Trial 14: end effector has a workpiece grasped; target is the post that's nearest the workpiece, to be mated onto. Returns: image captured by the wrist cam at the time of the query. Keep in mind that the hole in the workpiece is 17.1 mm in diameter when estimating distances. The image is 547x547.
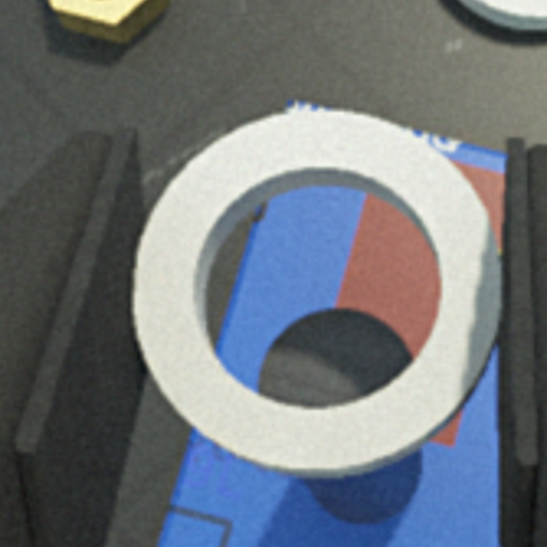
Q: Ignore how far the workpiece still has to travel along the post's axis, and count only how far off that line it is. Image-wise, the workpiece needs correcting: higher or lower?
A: Lower
